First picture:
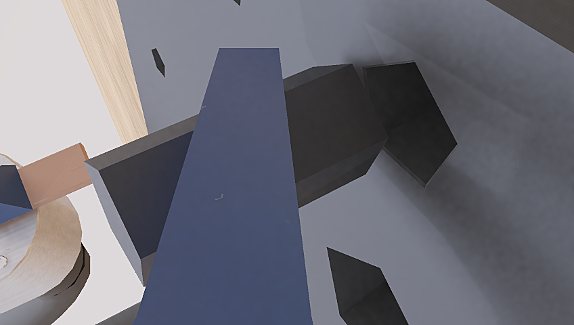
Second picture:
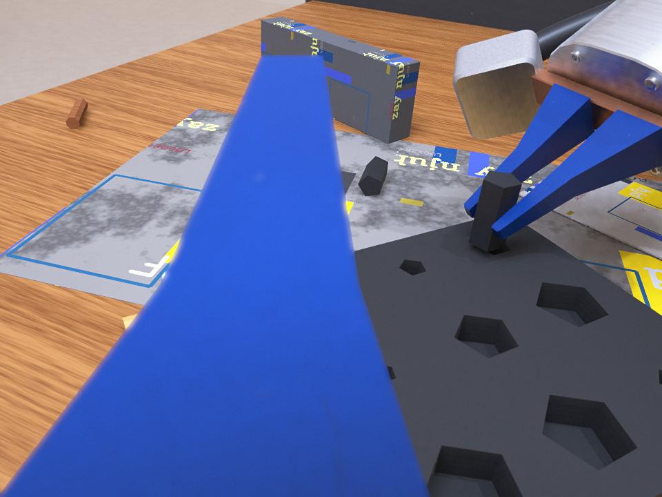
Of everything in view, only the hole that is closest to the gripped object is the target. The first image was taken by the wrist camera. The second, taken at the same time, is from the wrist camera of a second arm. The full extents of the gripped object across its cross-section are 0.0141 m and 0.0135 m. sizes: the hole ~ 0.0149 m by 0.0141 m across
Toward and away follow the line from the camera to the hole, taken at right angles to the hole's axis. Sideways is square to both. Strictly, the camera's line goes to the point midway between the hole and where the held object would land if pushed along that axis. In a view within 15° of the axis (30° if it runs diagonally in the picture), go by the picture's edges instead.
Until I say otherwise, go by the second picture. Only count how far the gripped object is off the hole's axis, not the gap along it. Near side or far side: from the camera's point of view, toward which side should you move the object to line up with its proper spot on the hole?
Far side
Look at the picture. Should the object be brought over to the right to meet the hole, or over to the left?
right
